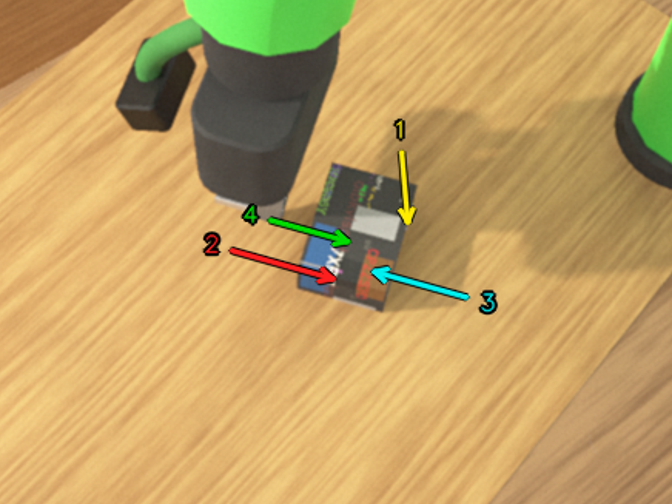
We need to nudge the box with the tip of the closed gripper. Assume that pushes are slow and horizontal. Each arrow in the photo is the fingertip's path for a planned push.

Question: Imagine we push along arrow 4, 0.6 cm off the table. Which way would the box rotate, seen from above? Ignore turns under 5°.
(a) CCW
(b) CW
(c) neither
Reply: c

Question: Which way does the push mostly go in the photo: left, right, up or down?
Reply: right
